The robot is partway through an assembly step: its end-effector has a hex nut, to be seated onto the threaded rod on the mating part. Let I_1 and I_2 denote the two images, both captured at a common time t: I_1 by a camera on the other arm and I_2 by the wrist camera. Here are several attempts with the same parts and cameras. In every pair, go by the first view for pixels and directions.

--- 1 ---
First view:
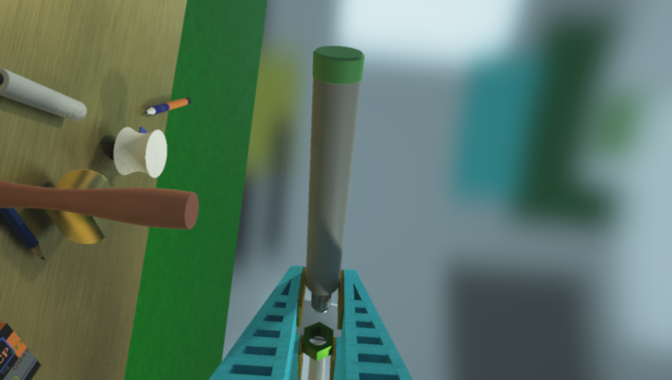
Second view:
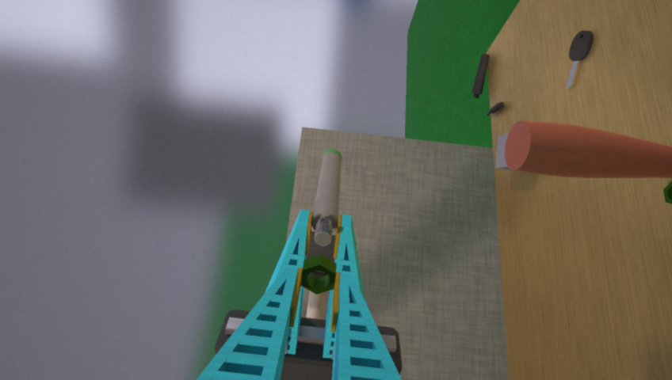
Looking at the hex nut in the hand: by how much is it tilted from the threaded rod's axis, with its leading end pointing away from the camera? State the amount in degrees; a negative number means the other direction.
0
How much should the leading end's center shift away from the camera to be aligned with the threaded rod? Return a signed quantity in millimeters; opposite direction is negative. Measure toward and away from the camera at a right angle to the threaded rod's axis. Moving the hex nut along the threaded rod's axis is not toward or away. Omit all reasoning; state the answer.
-0.3
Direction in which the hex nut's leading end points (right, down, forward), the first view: [0.07, -0.83, -0.55]

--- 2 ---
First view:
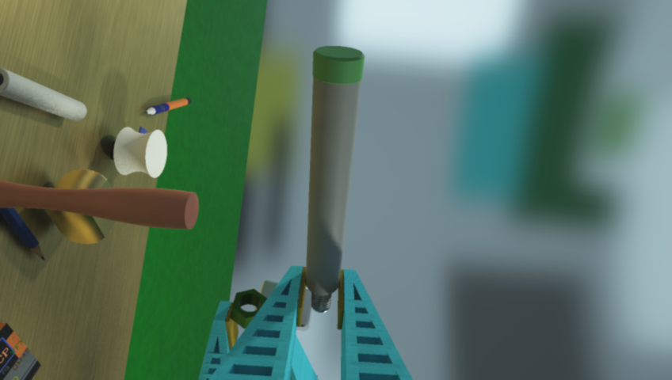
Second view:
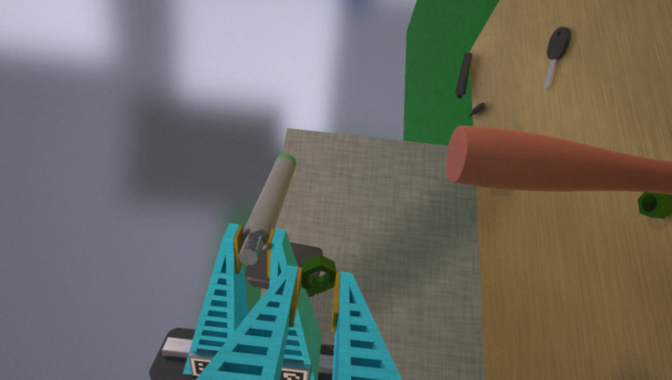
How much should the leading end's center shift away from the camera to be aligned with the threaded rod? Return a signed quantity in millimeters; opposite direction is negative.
-4.0
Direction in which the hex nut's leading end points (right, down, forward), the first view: [0.23, -0.82, -0.52]

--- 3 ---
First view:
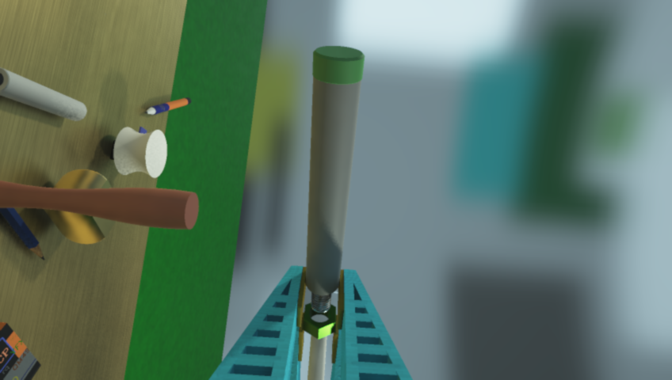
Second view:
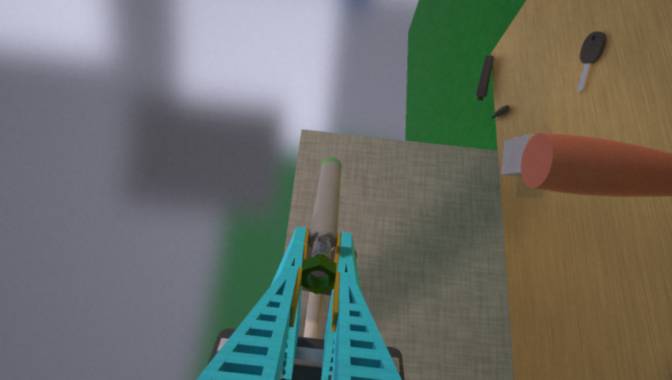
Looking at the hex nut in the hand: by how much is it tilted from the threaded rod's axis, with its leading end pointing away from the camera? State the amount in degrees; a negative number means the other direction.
0
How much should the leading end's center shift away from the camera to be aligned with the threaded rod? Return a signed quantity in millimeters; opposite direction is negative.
0.0
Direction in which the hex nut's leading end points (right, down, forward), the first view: [0.07, -0.83, -0.55]

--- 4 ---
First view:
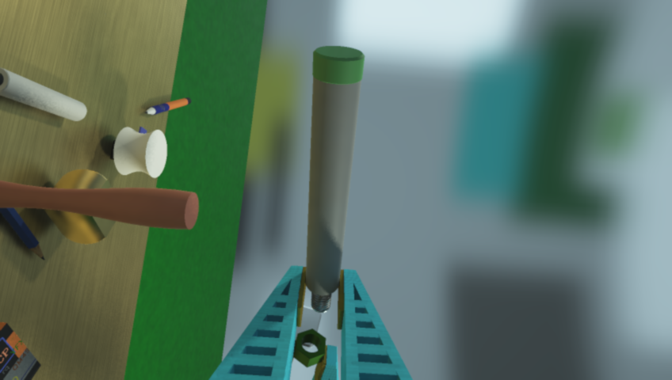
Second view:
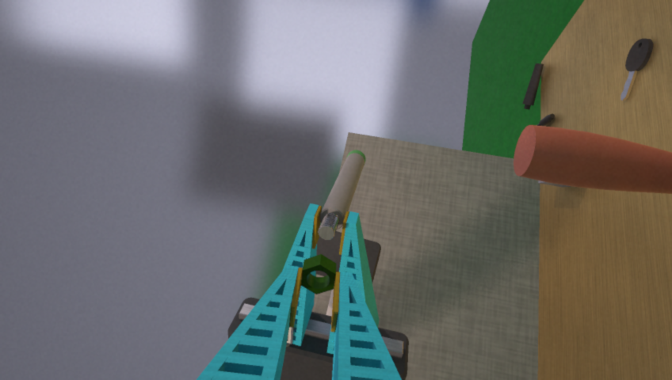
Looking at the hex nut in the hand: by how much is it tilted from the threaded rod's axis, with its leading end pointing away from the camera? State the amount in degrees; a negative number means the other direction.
0
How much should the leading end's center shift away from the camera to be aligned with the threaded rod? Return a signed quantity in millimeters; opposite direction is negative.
-0.1
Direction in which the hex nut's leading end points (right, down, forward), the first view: [0.22, -0.81, -0.54]

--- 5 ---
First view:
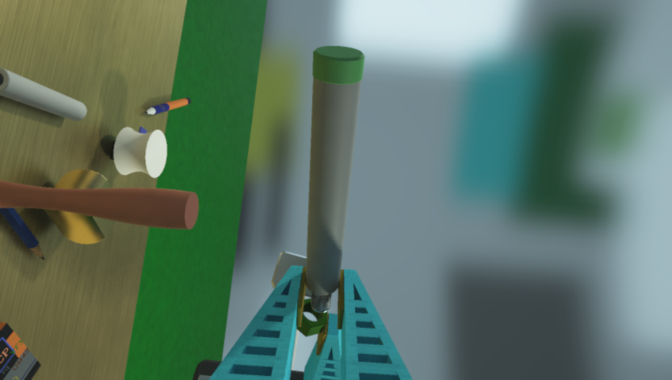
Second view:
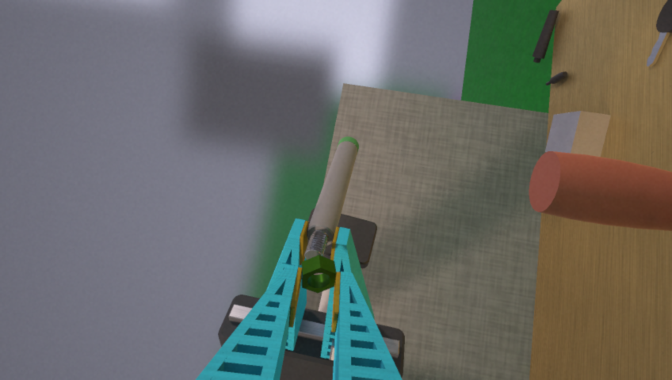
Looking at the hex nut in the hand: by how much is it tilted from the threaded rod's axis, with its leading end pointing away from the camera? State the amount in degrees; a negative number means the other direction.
0
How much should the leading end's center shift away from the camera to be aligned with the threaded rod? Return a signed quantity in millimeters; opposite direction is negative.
-1.5
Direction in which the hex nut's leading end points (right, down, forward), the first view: [0.36, -0.77, -0.52]

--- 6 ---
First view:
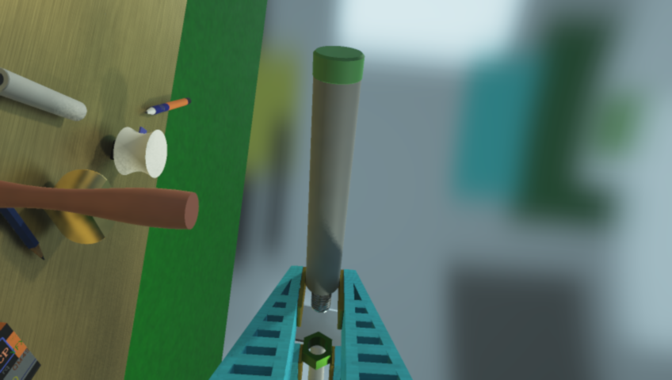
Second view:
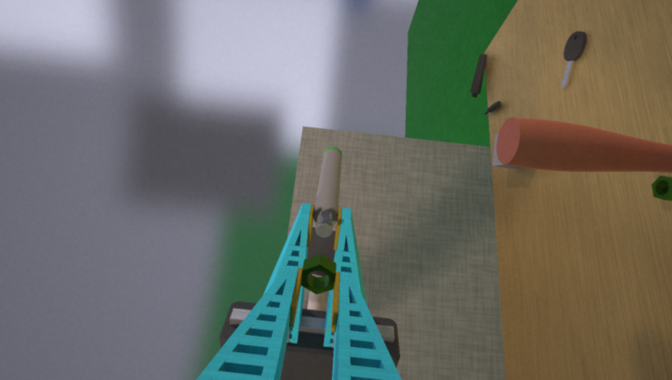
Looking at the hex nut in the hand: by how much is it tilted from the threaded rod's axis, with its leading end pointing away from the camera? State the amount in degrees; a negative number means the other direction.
0
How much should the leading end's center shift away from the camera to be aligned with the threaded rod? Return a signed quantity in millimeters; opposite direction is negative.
-1.4
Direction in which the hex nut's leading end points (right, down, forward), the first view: [0.07, -0.83, -0.55]
